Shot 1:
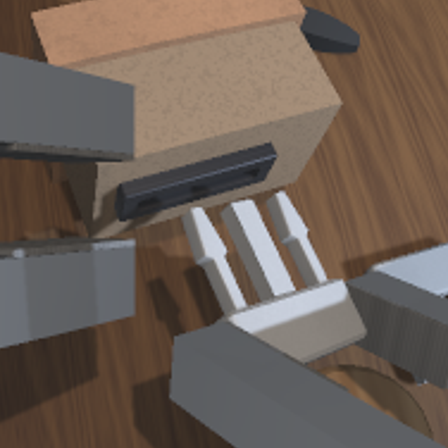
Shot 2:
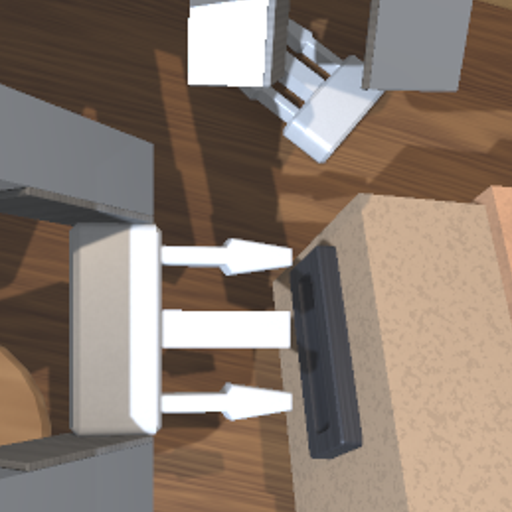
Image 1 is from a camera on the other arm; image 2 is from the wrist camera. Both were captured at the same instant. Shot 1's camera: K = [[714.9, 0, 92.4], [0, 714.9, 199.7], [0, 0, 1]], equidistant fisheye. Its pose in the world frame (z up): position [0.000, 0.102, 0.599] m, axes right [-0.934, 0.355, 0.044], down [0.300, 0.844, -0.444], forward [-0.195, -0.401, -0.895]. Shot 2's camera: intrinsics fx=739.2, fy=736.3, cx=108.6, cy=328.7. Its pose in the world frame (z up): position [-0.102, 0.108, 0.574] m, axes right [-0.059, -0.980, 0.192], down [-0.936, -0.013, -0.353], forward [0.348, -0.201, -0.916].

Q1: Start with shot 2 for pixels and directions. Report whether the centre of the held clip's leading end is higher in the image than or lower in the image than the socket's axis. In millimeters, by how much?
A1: higher, 3.7 mm

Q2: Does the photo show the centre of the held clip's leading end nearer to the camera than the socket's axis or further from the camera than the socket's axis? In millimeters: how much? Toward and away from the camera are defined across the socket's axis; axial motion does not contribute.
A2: nearer, 13.1 mm

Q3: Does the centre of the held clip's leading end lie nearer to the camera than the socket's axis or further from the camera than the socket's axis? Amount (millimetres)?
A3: nearer, 13.1 mm

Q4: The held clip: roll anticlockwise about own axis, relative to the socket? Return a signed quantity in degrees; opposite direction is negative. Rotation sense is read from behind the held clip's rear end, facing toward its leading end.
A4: -21

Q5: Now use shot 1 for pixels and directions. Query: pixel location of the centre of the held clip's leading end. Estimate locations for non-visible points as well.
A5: (235,204)

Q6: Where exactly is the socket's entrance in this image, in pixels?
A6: (199,189)

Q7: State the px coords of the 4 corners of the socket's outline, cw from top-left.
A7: (138,201), (261,166), (255,178), (135,212)

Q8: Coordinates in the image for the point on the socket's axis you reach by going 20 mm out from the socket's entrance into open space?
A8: (231,263)

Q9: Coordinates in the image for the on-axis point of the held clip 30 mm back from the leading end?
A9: (293,328)

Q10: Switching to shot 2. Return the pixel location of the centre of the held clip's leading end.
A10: (286,329)

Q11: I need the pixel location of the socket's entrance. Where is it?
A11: (312,350)

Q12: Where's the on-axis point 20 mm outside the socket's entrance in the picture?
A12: (214,345)

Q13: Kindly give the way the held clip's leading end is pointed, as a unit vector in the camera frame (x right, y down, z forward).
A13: [0.99, 0.00, 0.17]

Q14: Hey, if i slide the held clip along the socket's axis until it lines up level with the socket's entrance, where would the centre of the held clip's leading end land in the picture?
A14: (347,332)

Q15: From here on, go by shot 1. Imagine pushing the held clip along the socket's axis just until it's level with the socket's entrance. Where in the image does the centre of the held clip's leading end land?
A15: (215,160)

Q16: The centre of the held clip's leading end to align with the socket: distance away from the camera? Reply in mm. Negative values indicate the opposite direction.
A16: 12.1
